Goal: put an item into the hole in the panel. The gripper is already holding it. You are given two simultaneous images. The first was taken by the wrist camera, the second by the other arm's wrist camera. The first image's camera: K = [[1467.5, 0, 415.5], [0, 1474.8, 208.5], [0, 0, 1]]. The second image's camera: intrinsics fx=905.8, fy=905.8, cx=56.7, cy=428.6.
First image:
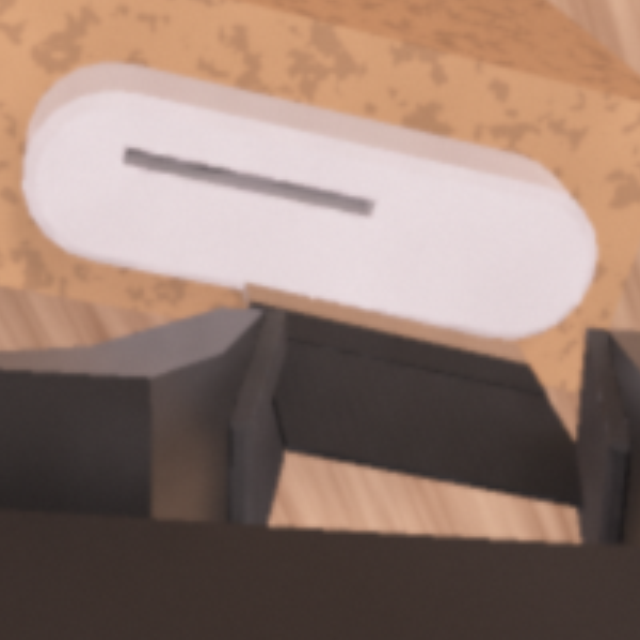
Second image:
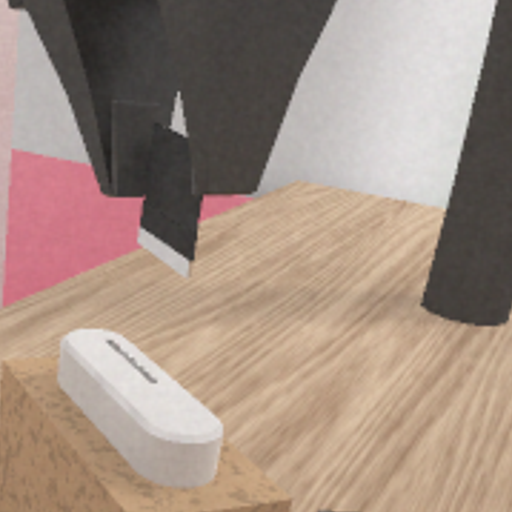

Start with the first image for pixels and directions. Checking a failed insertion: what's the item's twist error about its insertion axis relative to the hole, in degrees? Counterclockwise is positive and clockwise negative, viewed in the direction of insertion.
-2.3°
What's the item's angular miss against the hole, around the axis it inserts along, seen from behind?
2.3 degrees clockwise
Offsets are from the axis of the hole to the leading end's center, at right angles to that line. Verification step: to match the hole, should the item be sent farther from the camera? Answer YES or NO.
NO
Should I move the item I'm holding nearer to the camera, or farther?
I should move it nearer.
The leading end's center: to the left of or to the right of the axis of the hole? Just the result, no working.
Right
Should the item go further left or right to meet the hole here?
left
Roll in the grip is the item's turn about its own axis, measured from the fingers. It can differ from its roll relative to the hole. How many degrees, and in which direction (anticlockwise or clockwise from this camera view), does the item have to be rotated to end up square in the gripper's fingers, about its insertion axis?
16.9°, anticlockwise
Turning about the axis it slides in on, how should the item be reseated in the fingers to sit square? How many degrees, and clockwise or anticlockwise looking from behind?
16.9 degrees anticlockwise
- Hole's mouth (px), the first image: [252, 184]
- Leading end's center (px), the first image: [384, 318]
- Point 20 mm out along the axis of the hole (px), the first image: [273, 256]
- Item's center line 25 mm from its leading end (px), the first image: [447, 460]
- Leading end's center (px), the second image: [162, 259]
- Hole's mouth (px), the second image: [130, 359]
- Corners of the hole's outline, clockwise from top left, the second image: [104, 339], [111, 339], [159, 381], [152, 382]
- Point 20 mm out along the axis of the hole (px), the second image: [140, 284]
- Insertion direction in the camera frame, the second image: [-0.08, 0.89, 0.46]
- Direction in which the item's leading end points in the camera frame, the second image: [-0.09, 0.88, 0.47]
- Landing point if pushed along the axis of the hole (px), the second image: [146, 374]
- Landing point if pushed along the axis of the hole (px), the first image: [335, 204]
